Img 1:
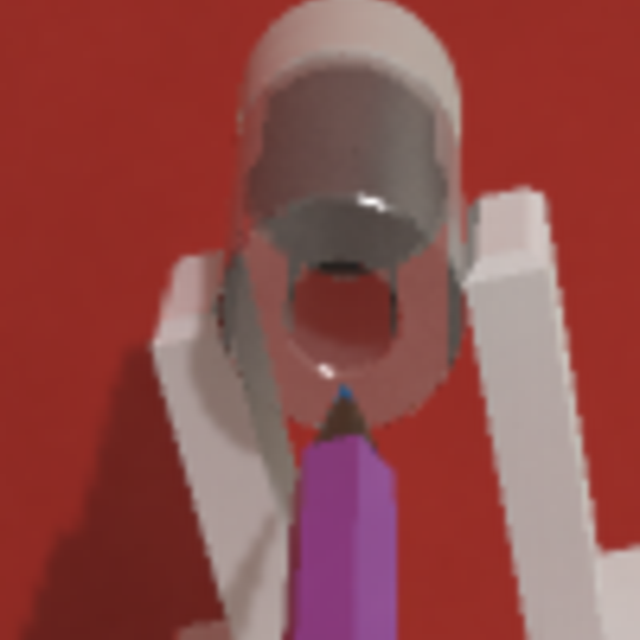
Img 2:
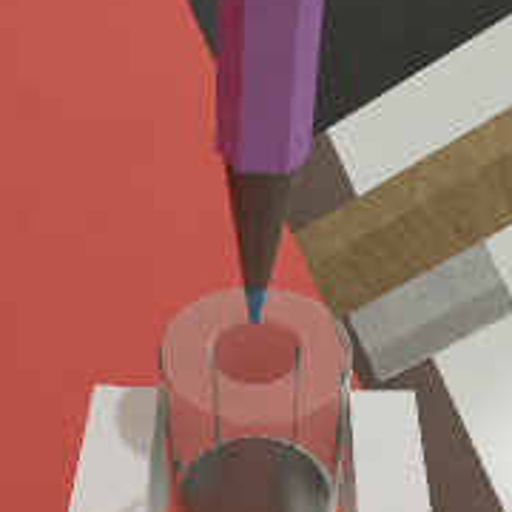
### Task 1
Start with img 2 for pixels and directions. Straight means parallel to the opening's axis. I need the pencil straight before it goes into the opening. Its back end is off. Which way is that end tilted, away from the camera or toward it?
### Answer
Away from the camera.
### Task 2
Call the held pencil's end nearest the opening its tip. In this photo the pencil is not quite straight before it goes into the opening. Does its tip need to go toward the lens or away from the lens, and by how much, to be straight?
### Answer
Away from the lens, 8°
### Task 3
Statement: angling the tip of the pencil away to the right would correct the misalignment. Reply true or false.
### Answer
true
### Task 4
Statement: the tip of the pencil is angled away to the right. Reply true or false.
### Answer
false
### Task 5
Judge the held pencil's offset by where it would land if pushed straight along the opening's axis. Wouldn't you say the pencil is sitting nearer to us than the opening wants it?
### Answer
Yes
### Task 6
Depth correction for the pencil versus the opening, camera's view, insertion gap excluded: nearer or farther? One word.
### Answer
farther
